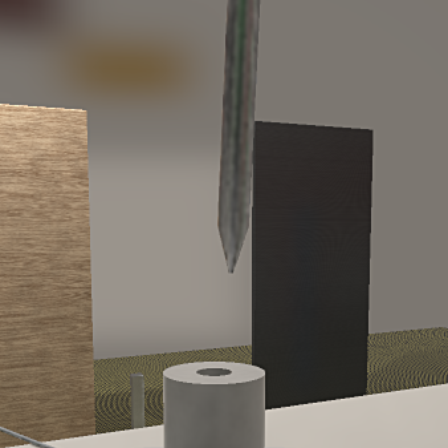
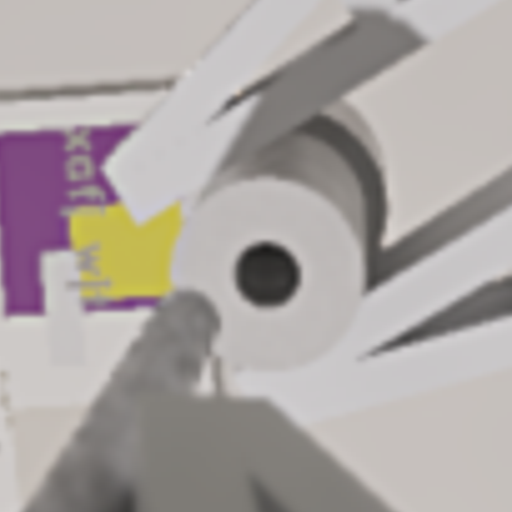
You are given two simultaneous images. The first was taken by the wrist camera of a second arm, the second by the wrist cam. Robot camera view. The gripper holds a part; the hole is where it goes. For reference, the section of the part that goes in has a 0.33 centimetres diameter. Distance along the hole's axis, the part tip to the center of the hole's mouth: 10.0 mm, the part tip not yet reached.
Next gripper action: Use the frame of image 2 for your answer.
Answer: Swing the part's rear end 3.2 degrees down in the image, pivoting on its tip. Move the part 3.3 mm right. Then guide it straight in.
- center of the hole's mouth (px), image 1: (214, 371)
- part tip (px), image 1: (230, 273)
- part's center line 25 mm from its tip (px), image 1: (242, 26)
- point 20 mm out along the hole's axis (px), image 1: (214, 174)
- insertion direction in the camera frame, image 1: [0.00, 1.00, 0.08]
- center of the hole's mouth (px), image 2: (267, 275)
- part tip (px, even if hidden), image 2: (193, 308)
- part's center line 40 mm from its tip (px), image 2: (106, 475)
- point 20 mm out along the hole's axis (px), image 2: (247, 352)
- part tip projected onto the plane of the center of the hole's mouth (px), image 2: (207, 273)
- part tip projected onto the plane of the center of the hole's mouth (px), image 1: (230, 366)
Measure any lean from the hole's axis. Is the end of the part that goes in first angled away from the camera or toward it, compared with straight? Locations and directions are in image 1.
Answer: away
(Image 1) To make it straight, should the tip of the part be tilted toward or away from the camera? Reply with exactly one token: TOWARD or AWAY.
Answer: TOWARD
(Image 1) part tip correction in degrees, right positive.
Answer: 2.5
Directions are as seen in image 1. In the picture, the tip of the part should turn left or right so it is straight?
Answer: right
